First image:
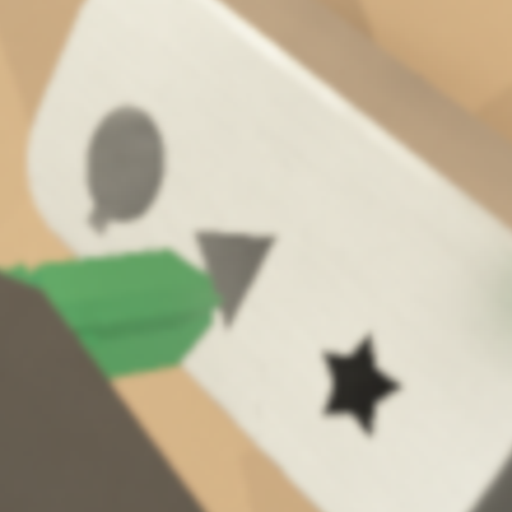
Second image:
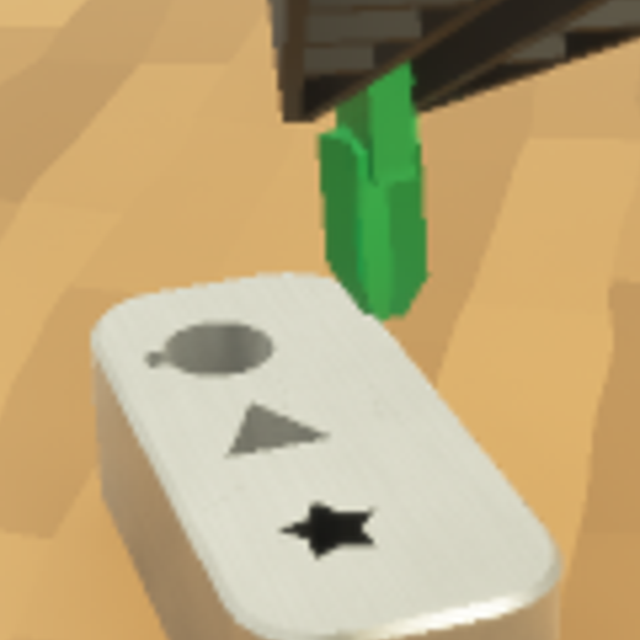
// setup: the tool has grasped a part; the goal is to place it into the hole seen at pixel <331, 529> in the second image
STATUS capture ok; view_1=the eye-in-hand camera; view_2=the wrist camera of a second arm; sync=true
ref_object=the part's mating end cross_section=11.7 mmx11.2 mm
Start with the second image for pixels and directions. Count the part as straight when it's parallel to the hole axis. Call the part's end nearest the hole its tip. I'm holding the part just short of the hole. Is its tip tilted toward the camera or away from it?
Away from the camera.
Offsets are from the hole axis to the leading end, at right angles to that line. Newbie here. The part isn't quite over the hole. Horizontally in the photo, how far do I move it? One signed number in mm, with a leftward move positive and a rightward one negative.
+6.3 mm
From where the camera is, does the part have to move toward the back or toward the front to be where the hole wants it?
front
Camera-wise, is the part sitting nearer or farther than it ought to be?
farther
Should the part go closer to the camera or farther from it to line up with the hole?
Closer
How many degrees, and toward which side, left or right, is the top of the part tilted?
3 degrees, left
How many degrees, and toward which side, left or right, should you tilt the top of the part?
3 degrees, right
